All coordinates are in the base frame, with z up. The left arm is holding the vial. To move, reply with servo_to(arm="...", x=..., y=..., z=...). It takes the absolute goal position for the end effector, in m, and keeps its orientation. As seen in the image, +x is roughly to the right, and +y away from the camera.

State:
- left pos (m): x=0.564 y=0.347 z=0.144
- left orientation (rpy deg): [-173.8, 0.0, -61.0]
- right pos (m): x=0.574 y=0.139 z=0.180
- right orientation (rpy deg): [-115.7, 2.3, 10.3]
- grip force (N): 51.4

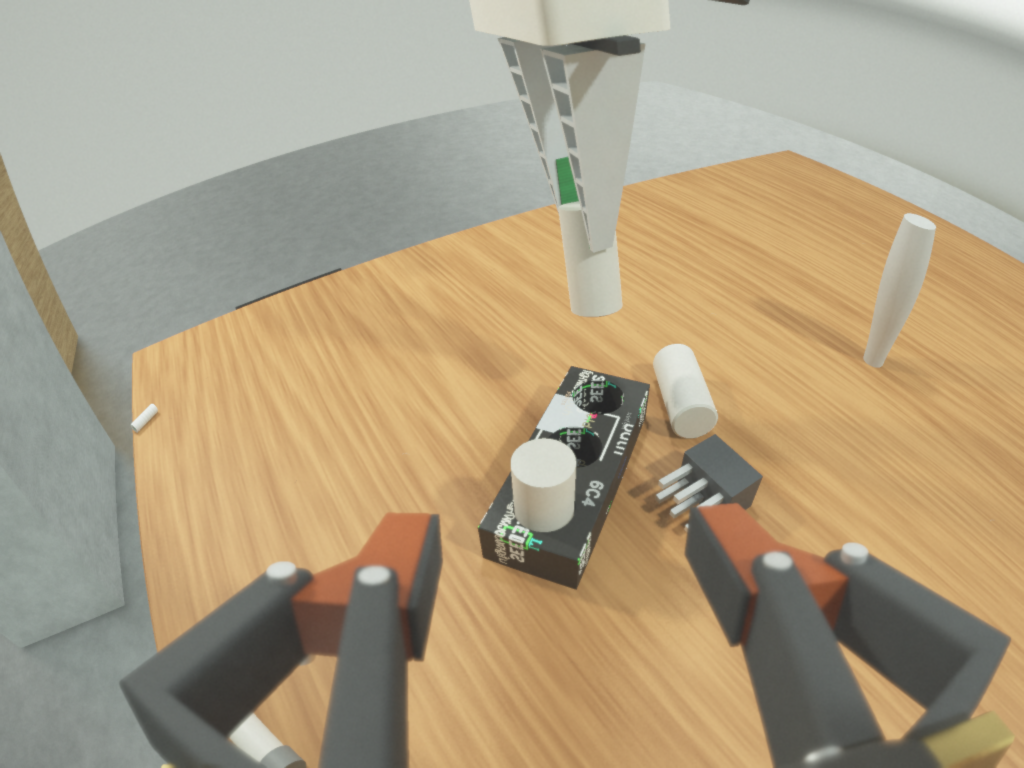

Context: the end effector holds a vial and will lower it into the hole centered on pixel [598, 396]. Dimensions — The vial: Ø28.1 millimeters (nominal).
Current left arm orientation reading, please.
[-173.8, 0.0, -61.0]

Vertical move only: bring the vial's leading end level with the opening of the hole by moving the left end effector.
servo_to(arm="left", x=0.564, y=0.347, z=0.098)
